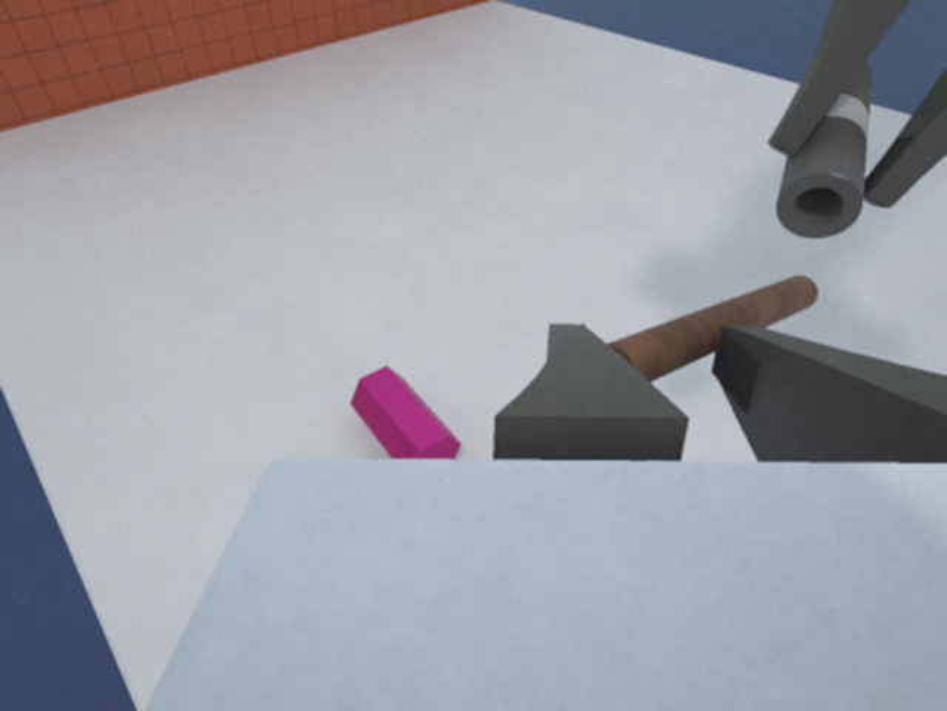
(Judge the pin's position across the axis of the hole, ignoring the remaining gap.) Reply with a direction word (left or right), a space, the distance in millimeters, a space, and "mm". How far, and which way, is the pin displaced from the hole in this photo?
left 1 mm
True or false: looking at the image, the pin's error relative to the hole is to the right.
False
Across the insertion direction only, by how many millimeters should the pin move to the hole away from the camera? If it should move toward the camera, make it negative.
-16 mm
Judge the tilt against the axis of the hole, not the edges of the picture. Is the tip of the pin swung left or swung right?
It's swung right.
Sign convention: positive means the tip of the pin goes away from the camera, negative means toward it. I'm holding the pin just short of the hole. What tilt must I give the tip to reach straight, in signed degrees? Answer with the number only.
-29
